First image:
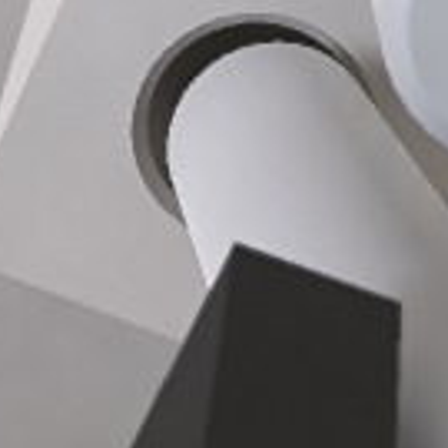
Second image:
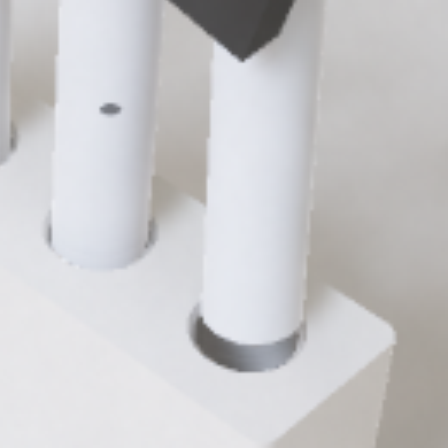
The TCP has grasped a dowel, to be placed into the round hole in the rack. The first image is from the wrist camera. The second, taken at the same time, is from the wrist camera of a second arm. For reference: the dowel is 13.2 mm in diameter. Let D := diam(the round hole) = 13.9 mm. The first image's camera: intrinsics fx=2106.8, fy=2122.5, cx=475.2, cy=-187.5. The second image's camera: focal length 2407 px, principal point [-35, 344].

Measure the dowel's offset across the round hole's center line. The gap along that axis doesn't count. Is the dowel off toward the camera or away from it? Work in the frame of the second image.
away
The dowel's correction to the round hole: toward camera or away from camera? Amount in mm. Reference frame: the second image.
Toward camera, 0.8 mm.
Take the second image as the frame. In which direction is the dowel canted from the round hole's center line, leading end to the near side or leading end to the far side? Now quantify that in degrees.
near side, 8.3°
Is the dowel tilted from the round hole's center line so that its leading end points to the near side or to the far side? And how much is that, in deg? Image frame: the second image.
near side, 8.3°
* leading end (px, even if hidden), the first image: [269, 140]
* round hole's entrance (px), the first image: [255, 130]
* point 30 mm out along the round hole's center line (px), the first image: [261, 347]
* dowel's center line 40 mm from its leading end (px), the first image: [400, 394]
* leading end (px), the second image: [251, 319]
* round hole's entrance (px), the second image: [247, 328]
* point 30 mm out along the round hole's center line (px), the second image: [267, 160]
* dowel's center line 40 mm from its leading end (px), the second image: [267, 58]
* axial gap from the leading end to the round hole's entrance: 0.0010 m
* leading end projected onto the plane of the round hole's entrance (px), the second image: [251, 324]
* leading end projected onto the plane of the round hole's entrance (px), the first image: [269, 134]
